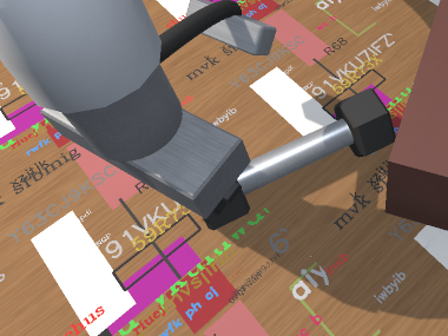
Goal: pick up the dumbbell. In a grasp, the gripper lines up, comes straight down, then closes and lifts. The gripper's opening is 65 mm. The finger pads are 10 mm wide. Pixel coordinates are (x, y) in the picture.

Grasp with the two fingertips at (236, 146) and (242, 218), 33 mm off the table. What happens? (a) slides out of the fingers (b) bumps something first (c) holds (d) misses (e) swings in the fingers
a
